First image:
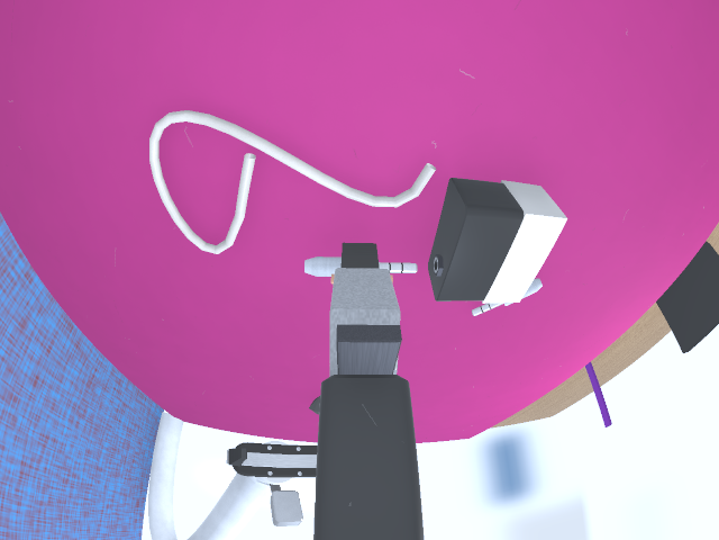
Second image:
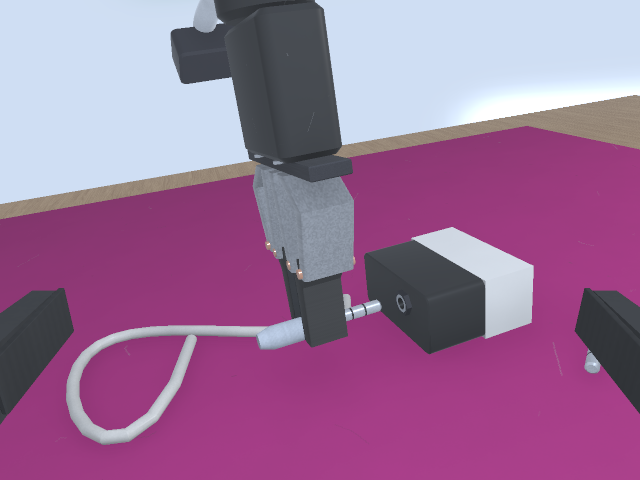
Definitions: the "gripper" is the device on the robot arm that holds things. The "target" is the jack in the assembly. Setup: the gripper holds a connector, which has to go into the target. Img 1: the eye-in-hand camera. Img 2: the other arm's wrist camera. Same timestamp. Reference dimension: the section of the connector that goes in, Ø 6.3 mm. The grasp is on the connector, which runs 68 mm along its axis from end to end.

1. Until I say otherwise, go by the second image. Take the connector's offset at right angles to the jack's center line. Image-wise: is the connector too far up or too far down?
Too far up
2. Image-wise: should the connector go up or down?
Down
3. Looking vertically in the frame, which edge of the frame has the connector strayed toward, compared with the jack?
The top edge
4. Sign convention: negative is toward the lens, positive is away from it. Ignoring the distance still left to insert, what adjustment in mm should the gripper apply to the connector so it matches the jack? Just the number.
1.7
